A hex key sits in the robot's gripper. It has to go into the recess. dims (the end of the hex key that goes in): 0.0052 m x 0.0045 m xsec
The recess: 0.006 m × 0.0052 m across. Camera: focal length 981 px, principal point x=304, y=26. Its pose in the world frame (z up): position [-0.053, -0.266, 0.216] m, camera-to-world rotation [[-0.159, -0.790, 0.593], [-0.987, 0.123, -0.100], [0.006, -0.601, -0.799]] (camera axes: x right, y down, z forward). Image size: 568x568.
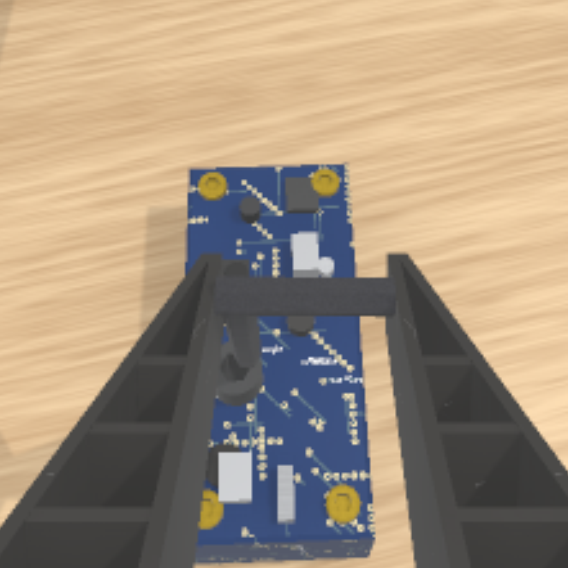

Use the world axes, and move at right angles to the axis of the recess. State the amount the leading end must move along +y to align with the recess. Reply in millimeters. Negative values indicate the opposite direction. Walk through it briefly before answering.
Move right ≈ -2.5 mm, along [0.02, -1.00, 0.00]
Move to the far side ≈ 0.6 mm, along [1.00, 0.02, 0.00]
y: -2.5 × -1.0 + 0.6 × 0.02 = 2.5 mm
Answer: 2.5
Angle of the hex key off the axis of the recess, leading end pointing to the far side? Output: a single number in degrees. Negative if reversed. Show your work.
If it were straight, the hex key would be seen about 19° from end-on
It's seen about 7° from end-on
Its tail end leans 19 - 7 = 12° to the near side, so its leading end points to the far side
Answer: 12
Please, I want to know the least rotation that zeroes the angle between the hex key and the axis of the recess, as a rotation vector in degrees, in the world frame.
[1, 11, 0]
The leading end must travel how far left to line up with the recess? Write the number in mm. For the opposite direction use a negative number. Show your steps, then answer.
Leading end at x=247, y=354, recess at x=235, y=367
Gap along the axis ≈ 7.5 mm
Pushed straight in, it lands at x=249, y=367
Its miss has a component of 13.6 px right
Scale that way ≈ 5.34 px/mm
Offset = 13.6 / 5.34 = 2.5 mm
Answer: 2.5
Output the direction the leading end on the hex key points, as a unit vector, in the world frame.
[0.20, -0.01, -0.98]
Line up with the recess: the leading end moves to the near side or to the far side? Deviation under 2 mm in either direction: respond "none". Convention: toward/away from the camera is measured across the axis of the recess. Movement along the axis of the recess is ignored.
none
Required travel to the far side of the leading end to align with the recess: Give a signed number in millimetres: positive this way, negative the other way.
0.6
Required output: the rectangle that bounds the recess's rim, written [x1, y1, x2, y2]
[220, 353, 250, 381]
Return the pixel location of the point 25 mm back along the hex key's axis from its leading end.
x=243, y=334
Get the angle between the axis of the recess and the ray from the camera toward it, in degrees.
18
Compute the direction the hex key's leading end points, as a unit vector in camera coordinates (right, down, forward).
[-0.03, 0.43, 0.90]
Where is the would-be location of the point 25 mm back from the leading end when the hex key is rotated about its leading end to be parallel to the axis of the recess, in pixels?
x=241, y=303
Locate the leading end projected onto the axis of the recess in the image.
x=233, y=353
